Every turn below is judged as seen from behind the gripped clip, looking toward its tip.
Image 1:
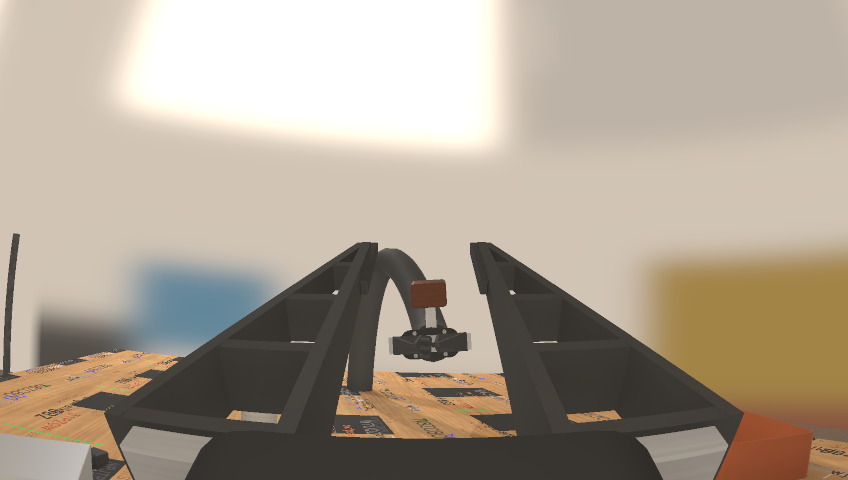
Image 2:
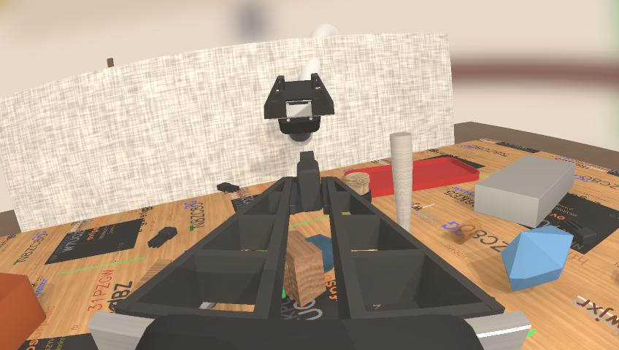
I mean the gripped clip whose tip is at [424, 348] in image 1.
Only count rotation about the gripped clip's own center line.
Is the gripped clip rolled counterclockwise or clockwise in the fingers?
Counterclockwise
